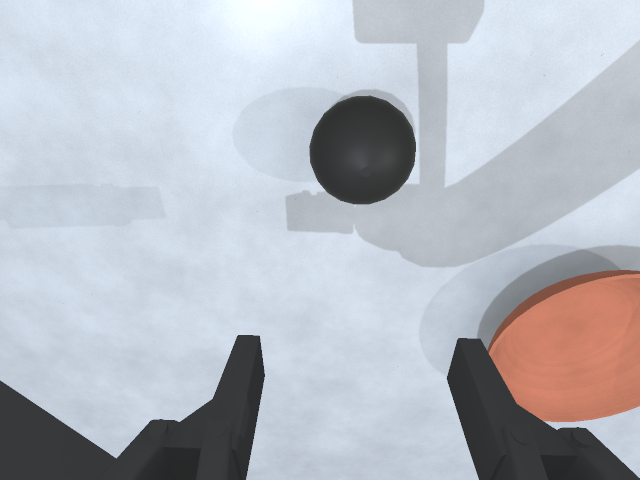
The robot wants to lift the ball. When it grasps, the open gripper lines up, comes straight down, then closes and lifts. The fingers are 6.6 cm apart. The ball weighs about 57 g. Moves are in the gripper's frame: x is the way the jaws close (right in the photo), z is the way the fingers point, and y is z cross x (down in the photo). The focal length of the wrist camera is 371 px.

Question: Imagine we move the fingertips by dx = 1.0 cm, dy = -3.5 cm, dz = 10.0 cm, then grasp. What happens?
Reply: It's held firmly, and lifts cleanly.

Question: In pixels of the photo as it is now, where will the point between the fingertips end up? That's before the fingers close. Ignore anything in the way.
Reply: (367, 161)
